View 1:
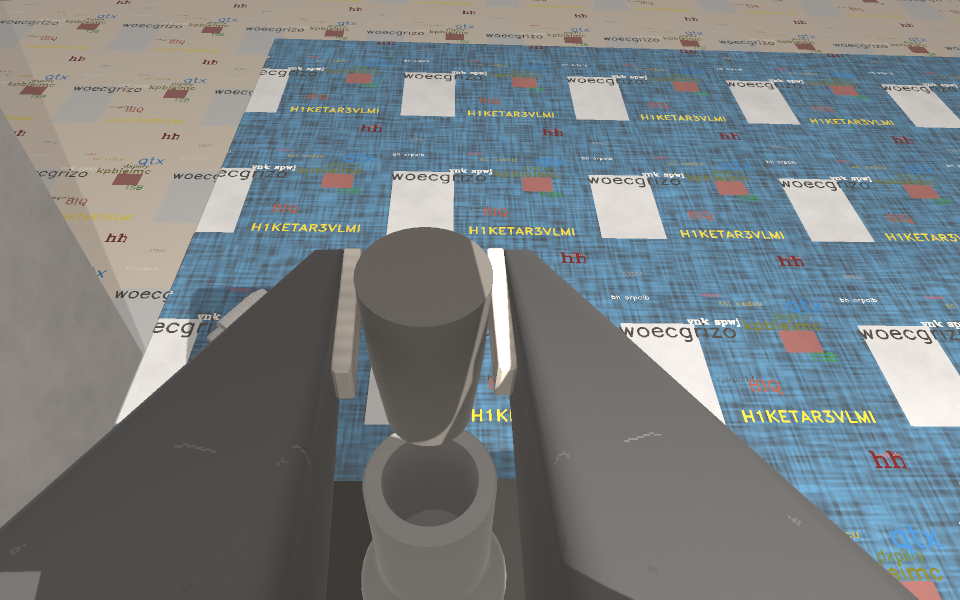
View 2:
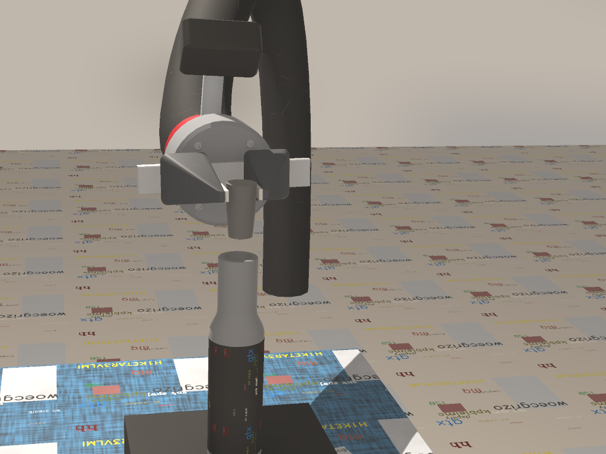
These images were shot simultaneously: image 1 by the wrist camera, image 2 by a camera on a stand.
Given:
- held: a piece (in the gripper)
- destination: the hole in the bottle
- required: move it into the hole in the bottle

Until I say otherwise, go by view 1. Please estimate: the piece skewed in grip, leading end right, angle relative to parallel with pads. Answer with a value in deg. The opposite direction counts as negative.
1
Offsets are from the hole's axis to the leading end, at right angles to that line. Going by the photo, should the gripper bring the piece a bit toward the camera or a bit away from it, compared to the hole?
A bit toward the camera, 5.7 mm.
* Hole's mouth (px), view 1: [430, 478]
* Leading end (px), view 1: [429, 407]
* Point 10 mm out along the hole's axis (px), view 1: [429, 451]
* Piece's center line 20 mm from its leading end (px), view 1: [426, 334]
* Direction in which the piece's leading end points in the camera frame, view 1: [-0.04, 0.67, 0.74]
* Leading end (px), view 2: [240, 235]
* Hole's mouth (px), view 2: [238, 256]
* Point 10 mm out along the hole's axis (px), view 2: [238, 240]
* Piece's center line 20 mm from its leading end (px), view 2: [241, 203]
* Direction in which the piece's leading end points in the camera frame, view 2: [-0.04, 0.96, 0.26]
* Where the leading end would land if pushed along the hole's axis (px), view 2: [239, 259]
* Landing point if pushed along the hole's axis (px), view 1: [430, 450]
